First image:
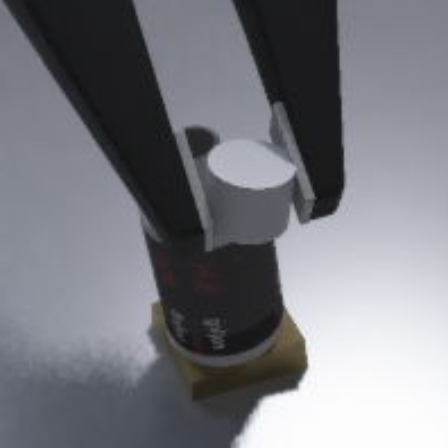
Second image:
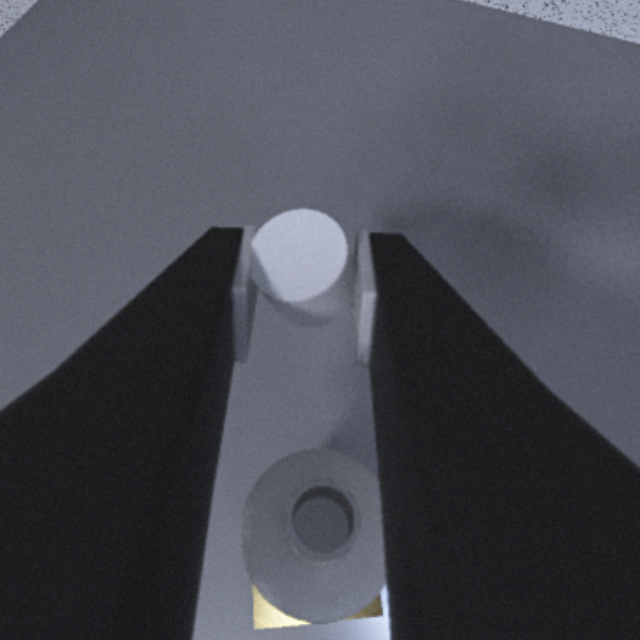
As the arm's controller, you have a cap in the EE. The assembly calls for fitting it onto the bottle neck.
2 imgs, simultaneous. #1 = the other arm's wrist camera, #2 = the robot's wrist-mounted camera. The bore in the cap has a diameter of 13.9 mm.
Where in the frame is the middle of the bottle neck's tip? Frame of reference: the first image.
(191, 143)

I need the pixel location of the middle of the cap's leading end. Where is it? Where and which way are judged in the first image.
(245, 219)

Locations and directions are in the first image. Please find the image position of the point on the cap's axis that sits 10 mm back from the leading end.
(250, 180)

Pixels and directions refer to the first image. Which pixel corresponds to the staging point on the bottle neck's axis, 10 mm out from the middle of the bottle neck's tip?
(185, 110)

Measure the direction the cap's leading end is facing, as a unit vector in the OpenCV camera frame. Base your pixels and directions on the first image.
[-0.12, 0.79, 0.60]

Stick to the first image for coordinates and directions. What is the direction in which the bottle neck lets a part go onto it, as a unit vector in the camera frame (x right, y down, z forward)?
[0.08, 0.70, 0.71]

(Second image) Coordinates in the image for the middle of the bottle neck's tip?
(323, 518)

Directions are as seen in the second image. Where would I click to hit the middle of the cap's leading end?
(313, 284)

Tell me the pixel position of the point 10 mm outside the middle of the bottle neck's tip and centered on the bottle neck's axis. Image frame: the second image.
(325, 510)

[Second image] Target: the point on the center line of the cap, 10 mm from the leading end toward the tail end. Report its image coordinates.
(302, 263)

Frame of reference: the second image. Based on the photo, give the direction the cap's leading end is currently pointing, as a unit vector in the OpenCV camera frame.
[0.22, 0.45, 0.87]

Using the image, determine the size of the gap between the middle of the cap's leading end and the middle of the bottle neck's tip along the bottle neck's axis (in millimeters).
10.3 mm

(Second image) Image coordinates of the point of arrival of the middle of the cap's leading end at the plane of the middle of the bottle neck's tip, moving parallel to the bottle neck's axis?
(312, 306)

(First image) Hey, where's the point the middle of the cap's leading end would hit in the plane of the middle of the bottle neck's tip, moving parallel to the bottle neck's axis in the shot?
(251, 253)

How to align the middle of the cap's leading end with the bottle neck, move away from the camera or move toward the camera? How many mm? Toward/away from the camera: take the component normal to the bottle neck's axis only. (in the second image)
Toward, 40.7 mm

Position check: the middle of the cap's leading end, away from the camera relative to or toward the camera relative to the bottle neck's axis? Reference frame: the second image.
Away

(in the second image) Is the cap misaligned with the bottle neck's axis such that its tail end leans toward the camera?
Yes

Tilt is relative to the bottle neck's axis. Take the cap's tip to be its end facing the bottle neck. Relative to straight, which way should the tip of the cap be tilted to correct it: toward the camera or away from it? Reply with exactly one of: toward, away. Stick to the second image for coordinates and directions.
toward

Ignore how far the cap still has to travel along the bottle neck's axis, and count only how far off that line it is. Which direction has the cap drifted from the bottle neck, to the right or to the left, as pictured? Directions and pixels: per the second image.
It has drifted to the left.
